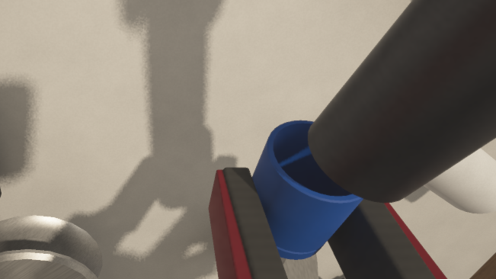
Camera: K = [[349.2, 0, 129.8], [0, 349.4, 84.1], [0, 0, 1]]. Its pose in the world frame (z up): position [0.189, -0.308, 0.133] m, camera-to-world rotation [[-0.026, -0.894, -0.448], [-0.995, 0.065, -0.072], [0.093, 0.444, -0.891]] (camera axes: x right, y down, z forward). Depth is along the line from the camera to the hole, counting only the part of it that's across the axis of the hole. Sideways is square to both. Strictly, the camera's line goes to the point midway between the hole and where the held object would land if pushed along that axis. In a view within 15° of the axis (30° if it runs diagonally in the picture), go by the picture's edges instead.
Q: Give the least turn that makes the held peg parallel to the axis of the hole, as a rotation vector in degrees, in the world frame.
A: [-1, 5, 5]

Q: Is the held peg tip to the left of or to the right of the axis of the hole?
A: right

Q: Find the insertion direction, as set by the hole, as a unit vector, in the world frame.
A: [-0.96, 0.00, -0.27]

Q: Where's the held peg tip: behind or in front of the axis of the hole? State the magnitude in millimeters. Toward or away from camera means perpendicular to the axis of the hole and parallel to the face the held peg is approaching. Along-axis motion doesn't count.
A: 3.7 mm in front

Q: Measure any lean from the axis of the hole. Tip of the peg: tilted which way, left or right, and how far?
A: 8° to the left

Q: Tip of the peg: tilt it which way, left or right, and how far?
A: 8° to the right

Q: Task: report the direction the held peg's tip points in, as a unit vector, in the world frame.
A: [-0.93, 0.09, -0.36]
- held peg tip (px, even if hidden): (355, 157)
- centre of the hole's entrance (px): (318, 156)
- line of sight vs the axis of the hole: 45°
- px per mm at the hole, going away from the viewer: 2.7
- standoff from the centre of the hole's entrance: 9.6 mm
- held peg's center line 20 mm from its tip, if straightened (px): (399, 96)
